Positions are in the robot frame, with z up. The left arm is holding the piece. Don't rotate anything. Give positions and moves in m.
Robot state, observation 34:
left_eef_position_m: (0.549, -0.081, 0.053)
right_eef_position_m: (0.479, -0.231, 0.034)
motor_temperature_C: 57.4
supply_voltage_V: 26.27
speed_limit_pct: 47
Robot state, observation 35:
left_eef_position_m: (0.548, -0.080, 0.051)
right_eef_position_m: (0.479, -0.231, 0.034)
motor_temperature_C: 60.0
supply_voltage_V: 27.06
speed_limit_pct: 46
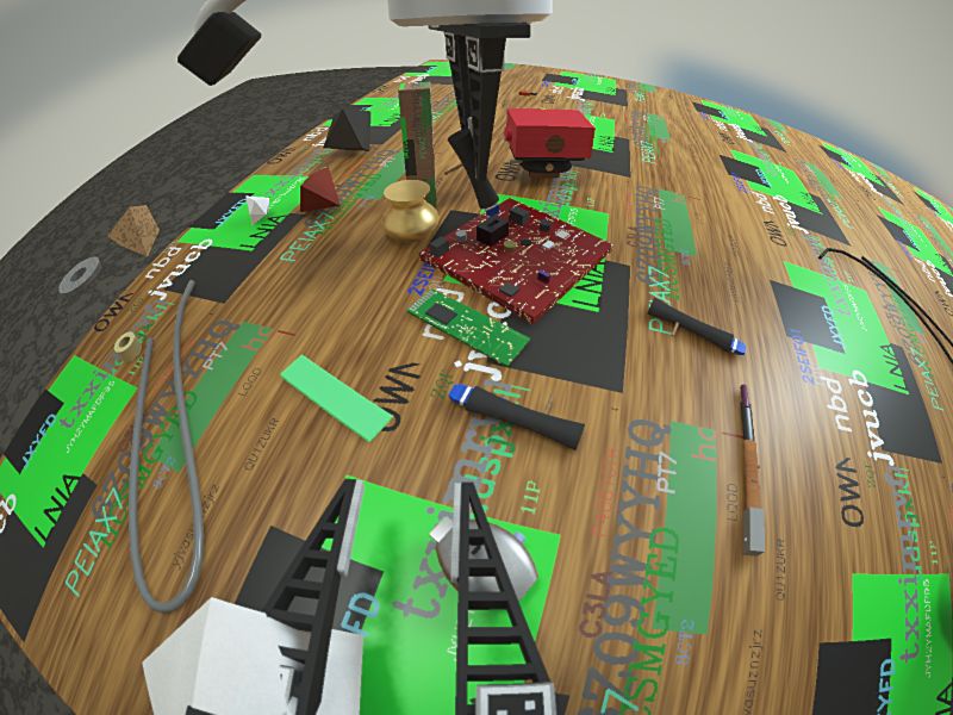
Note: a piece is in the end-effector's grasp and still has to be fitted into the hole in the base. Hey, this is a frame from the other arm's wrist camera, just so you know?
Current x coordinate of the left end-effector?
0.548 m
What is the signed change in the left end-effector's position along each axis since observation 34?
(-0.001, 0.001, -0.002)
